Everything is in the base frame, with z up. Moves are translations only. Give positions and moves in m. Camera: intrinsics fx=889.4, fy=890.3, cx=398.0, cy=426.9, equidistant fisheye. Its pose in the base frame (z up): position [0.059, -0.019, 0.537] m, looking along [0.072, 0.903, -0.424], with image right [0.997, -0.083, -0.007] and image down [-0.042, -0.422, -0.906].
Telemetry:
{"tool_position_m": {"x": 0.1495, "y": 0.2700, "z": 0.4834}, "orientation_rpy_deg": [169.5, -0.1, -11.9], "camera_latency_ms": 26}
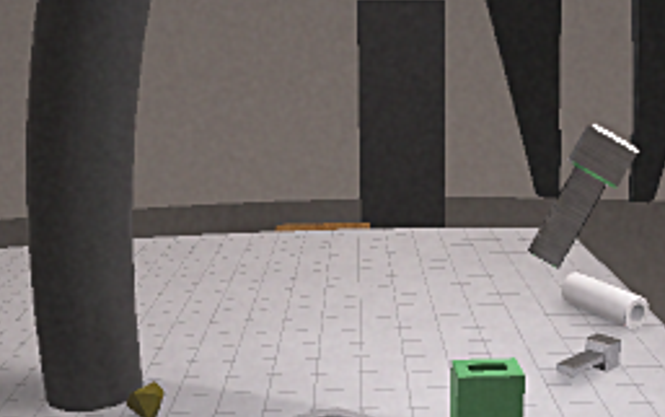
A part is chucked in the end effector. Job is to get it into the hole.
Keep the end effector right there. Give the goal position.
{"x": 0.1495, "y": 0.2700, "z": 0.4834}
